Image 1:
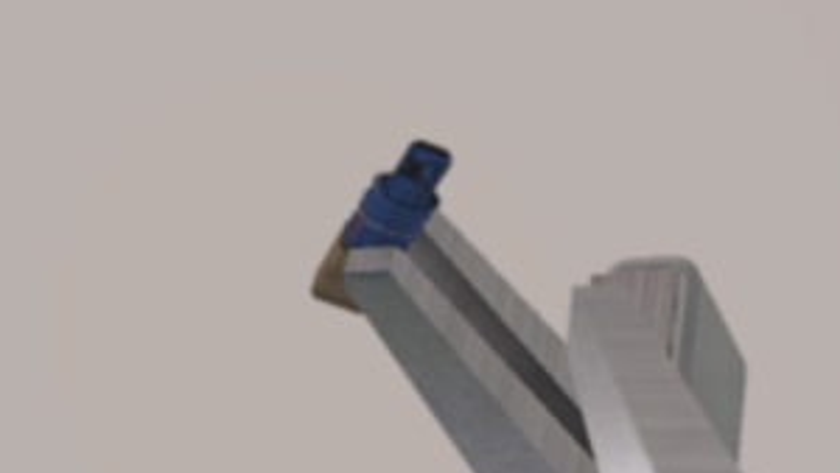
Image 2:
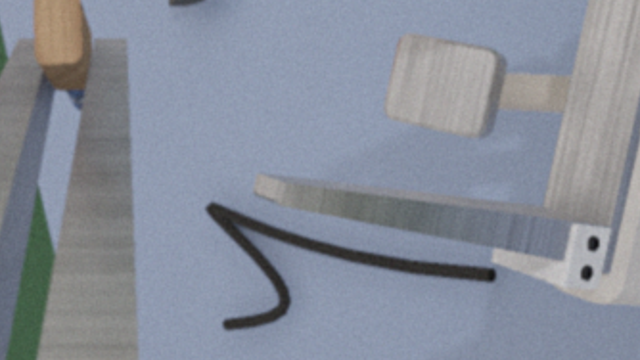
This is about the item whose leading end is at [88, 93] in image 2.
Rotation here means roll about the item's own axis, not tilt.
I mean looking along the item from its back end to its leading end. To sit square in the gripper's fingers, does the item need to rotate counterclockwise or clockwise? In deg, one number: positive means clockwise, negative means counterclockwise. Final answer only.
3
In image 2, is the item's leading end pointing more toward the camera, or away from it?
Away
